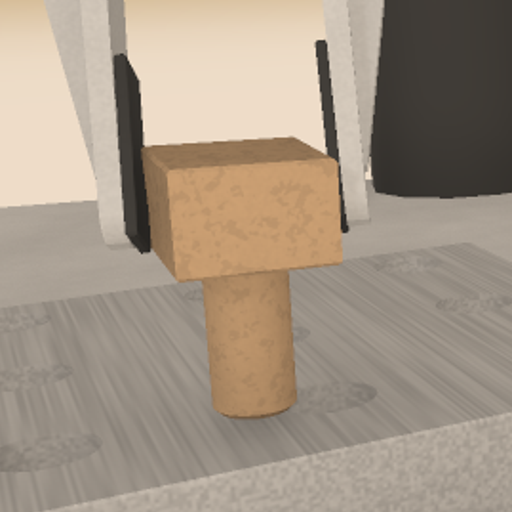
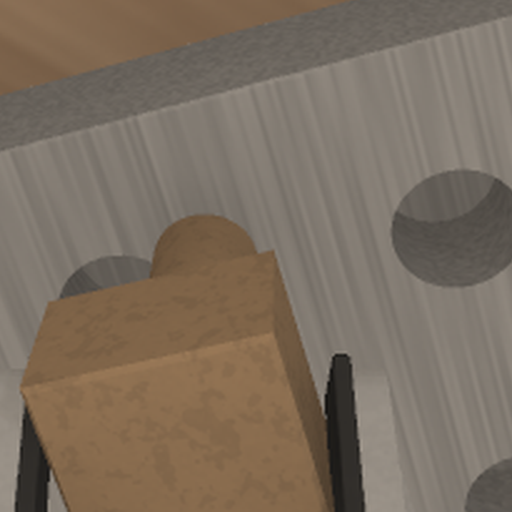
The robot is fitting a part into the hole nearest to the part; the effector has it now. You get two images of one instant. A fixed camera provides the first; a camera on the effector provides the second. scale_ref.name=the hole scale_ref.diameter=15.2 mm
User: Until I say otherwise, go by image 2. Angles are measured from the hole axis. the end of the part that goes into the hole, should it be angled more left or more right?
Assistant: left
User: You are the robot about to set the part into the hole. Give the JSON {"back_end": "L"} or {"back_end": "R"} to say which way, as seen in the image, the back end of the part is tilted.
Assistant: {"back_end": "L"}
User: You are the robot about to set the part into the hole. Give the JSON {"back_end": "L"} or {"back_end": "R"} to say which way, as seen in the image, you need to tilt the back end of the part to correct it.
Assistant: {"back_end": "R"}
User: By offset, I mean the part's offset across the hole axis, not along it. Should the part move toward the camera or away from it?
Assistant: away
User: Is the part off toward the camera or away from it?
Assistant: toward
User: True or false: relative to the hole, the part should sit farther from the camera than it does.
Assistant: True
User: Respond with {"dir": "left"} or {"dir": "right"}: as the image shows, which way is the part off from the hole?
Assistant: {"dir": "right"}
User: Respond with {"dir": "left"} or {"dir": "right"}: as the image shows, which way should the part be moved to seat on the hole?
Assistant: {"dir": "left"}
